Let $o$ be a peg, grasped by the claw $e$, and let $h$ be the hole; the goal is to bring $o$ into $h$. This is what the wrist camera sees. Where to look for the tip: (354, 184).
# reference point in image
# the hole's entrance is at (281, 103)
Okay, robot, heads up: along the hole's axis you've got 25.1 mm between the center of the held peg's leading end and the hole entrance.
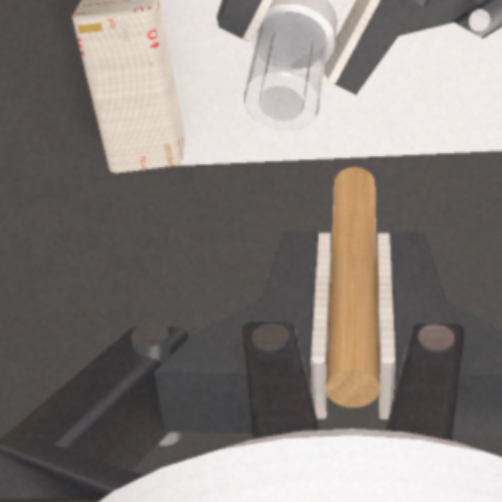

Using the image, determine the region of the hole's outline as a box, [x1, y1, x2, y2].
[258, 85, 303, 120]

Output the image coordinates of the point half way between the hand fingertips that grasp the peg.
(353, 260)

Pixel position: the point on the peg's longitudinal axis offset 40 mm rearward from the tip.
(353, 346)

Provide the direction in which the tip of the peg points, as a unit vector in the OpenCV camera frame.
[0.00, -0.57, 0.82]

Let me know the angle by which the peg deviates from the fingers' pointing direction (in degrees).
0 degrees

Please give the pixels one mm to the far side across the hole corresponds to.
3.8

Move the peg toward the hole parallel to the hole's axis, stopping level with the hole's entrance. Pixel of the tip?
(362, 92)

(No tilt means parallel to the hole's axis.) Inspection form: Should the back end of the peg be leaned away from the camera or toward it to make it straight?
The back end should be leaned 12° away from the camera.

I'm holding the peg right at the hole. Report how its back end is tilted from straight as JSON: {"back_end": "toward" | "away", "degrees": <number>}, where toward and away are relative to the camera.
{"back_end": "toward", "degrees": 12}

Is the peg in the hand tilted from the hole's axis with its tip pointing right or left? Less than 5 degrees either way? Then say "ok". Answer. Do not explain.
ok

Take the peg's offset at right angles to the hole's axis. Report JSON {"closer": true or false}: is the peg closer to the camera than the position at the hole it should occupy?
{"closer": true}

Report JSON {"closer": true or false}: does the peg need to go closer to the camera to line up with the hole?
{"closer": false}

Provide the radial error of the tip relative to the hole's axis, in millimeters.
16.5 mm
